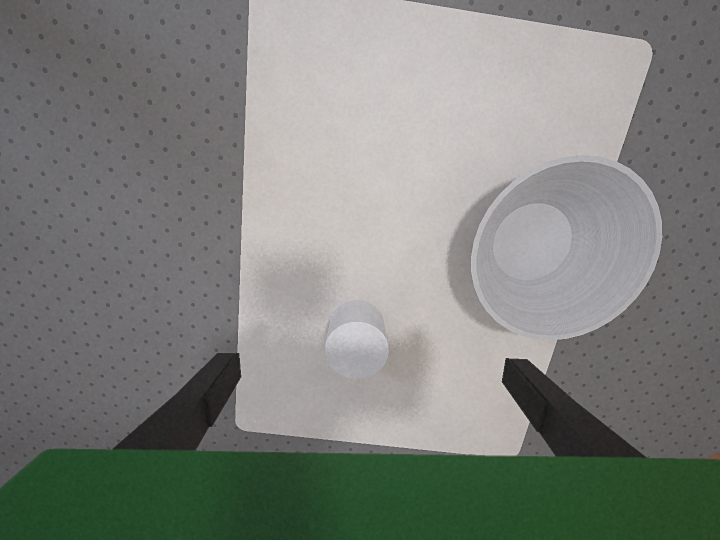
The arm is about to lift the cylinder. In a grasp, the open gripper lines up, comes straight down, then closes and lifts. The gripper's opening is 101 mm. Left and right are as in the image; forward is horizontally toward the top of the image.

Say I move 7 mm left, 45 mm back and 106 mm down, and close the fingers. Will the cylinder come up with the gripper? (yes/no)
yes
